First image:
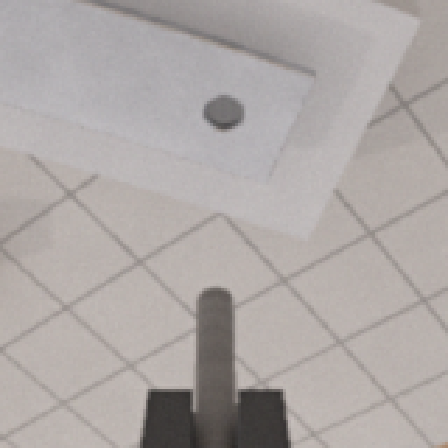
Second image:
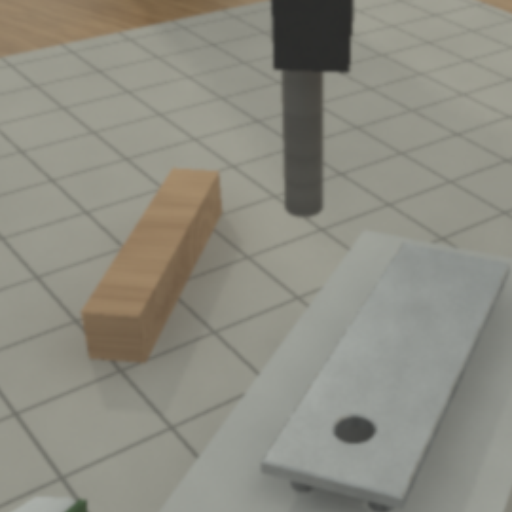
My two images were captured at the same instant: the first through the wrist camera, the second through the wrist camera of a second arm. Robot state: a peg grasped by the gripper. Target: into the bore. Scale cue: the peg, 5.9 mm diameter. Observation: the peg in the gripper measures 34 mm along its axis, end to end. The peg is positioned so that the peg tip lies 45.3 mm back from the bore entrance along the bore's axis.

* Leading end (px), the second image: [303, 206]
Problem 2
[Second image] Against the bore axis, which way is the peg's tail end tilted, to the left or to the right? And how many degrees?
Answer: Right, 1.2 deg
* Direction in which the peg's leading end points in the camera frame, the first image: [0.01, -0.71, 0.70]
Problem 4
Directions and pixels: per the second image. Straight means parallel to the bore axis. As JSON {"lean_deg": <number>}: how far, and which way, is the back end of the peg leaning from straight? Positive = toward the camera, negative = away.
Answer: {"lean_deg": 3.2}
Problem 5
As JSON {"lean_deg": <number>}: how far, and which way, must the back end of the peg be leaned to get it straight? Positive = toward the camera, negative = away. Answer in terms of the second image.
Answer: {"lean_deg": -3.2}
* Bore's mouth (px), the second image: [354, 428]
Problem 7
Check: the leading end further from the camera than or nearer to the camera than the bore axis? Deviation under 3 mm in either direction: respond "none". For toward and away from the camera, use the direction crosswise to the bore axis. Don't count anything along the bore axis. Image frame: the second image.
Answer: none
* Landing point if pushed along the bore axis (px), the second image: [311, 430]
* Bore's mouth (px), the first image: [224, 114]
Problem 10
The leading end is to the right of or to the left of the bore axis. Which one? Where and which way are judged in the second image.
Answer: Left
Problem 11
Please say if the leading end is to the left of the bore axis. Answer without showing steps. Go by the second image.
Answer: Yes
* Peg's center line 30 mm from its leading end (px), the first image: [215, 442]
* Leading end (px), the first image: [215, 301]
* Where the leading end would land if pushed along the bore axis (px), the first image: [228, 148]
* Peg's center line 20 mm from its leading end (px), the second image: [302, 87]
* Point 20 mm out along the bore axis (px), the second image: [354, 337]
